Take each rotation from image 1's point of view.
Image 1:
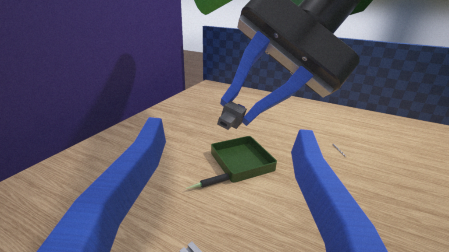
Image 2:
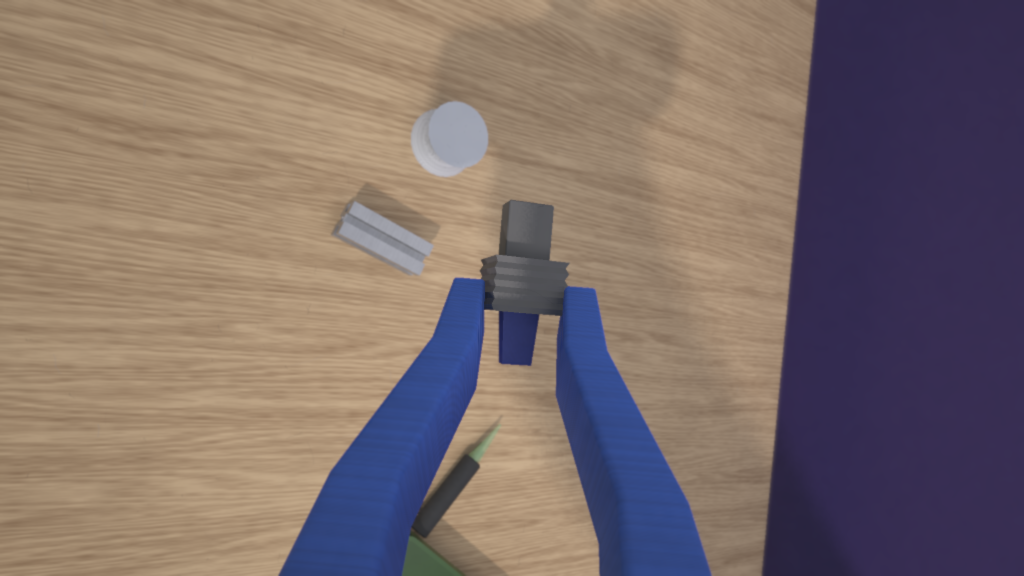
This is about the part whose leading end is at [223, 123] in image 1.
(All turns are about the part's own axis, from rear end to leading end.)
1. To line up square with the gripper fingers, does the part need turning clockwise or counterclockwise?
clockwise
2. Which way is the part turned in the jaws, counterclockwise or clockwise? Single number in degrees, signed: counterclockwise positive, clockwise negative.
16
